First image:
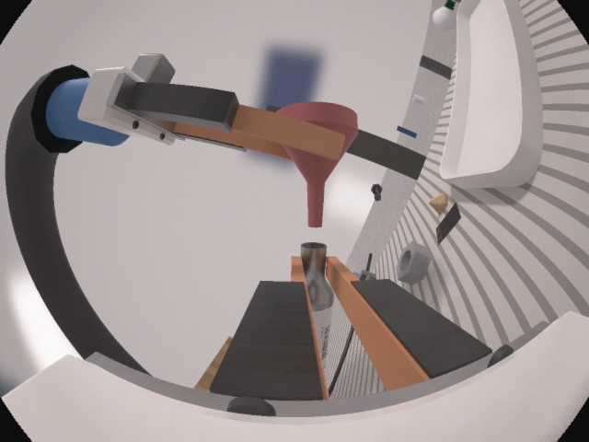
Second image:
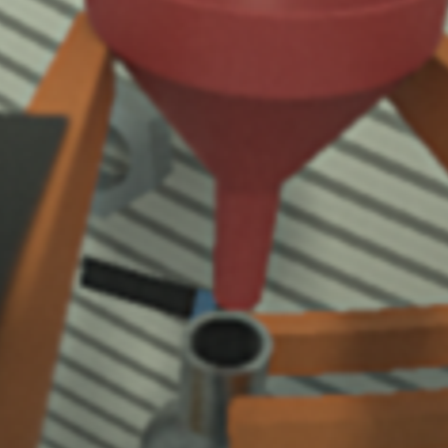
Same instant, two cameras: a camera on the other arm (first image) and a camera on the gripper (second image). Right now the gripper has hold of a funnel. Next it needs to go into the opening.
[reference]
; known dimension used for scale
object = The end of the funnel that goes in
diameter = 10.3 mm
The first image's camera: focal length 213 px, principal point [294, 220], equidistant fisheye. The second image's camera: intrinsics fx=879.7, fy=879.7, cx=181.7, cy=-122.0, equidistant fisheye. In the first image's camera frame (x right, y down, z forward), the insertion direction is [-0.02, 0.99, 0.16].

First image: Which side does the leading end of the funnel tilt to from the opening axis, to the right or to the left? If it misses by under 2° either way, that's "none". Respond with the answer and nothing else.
none
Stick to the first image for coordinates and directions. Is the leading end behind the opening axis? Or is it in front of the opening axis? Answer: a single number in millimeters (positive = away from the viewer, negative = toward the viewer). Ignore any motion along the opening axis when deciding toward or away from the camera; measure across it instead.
-0.9
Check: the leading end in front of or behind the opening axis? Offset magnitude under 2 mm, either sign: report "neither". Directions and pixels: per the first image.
neither
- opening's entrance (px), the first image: [313, 245]
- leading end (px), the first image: [315, 226]
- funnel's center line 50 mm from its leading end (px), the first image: [316, 140]
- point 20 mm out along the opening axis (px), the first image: [315, 212]
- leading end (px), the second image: [237, 294]
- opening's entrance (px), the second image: [226, 341]
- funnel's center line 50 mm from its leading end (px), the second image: [263, 29]
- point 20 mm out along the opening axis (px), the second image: [235, 258]
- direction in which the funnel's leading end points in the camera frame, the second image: [-0.04, 0.95, 0.31]
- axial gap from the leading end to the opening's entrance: 11.8 mm
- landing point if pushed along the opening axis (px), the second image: [232, 341]
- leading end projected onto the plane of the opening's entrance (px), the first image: [314, 245]
